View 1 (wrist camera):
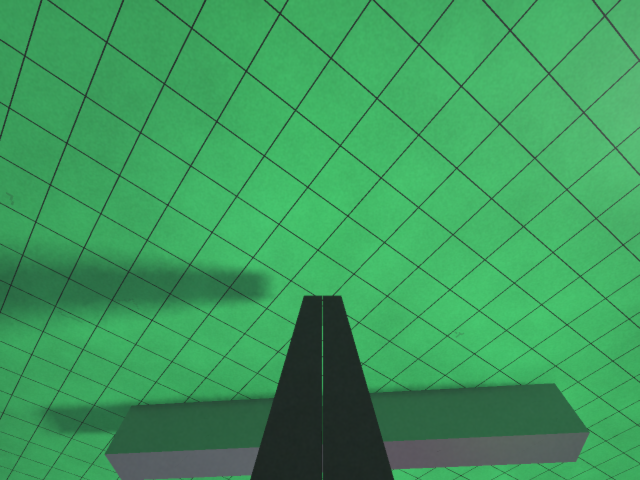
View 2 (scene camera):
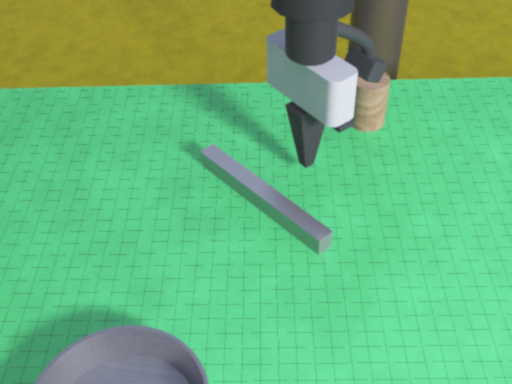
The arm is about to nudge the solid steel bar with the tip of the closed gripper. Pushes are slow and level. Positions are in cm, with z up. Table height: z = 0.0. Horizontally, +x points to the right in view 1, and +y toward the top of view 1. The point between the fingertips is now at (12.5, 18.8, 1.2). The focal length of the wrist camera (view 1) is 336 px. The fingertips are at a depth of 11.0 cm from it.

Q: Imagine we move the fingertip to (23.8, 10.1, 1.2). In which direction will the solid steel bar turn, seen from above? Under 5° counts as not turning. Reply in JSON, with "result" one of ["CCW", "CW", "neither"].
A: {"result": "CW"}

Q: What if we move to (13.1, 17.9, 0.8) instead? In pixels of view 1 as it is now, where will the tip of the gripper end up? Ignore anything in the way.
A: (338, 318)

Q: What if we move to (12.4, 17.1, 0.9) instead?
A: (318, 338)

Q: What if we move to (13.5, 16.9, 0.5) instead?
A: (348, 335)

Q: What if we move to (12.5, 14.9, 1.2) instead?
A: (322, 387)

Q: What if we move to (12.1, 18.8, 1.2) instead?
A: (308, 307)
